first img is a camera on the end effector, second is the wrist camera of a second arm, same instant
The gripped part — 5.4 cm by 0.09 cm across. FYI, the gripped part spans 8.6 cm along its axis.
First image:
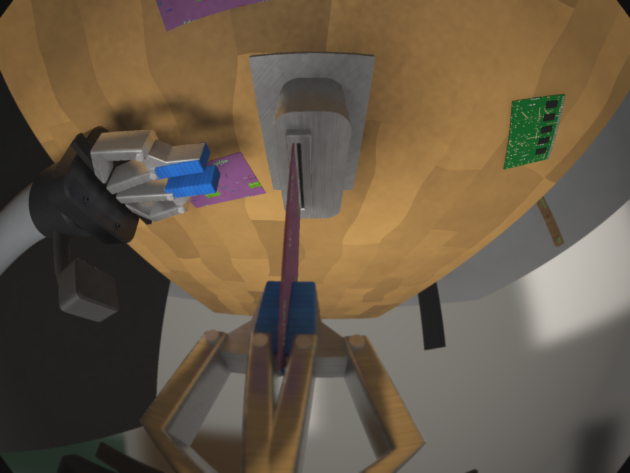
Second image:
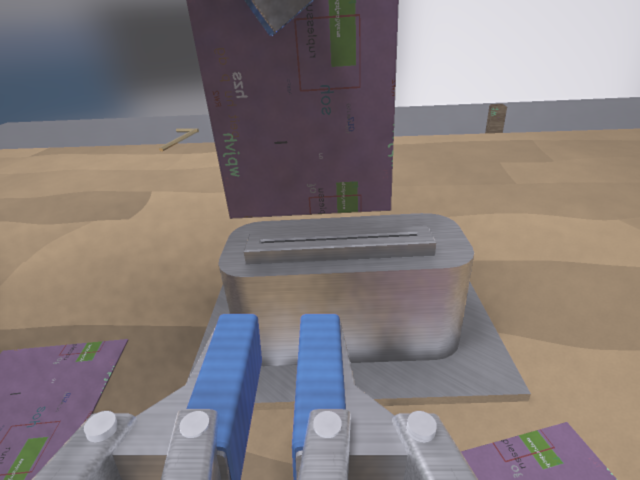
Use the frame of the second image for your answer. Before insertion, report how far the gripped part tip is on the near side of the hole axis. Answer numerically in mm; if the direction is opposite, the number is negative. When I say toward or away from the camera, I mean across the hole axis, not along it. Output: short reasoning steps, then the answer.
The second image: leading end at [309, 214], hole at [338, 237]
The first image: leading end at [296, 183], hole at [300, 181]
Let g be the gap along the axis, d the offset away from the second image's camera, and s the offset to the right in the second image
s ≈ -9.3 mm
In the second image it looks 8.1 mm out along the axis: 0.86 g + 0.5 d + 0.02 s = 8.1
In the first image it looks -2.1 mm across the axis (right is positive): 0.99 d + 0.11 s = -2.1
Solving: g = 10.3 mm, d = -1.1 mm
Final answer: 1.1
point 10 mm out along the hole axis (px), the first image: [300, 194]
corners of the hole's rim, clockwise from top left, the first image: [296, 144], [300, 144], [304, 208], [301, 208]
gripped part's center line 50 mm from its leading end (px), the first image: [292, 276]
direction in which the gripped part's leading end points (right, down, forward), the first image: [0.00, -0.87, 0.49]
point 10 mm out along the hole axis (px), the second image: [337, 211]
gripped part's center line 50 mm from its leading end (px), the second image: [296, 48]
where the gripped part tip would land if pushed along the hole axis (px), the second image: [312, 240]
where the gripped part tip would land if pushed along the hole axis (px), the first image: [297, 170]
